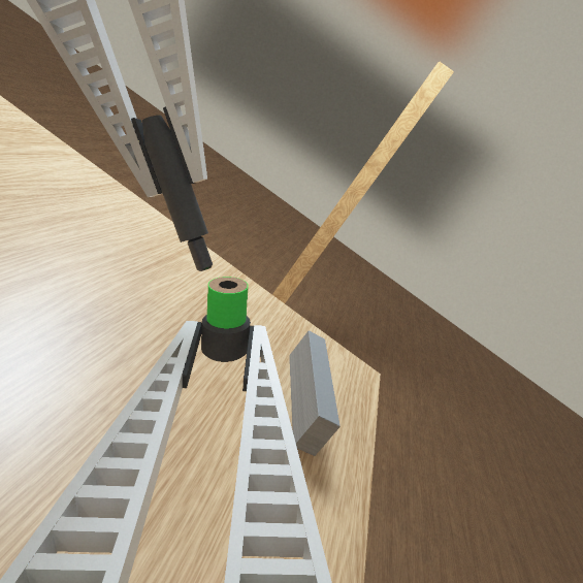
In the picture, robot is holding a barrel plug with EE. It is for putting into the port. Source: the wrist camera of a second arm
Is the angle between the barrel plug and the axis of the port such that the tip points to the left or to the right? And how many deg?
21° right

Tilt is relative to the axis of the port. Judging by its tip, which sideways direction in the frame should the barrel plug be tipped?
Left

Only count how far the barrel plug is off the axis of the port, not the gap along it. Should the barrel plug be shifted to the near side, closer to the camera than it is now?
Yes

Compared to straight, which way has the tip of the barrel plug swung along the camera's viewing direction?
Toward the camera

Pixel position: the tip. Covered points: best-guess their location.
x=205, y=269

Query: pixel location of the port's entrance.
x=228, y=284

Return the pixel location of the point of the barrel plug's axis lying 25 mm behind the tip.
x=179, y=196

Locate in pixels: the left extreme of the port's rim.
x=218, y=284

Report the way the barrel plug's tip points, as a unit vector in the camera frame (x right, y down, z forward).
[0.30, 0.94, 0.15]

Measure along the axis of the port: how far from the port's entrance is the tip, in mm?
1.0 mm

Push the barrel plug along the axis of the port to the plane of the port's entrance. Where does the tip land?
x=205, y=272

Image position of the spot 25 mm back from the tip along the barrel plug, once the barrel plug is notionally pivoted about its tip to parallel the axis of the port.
x=208, y=195
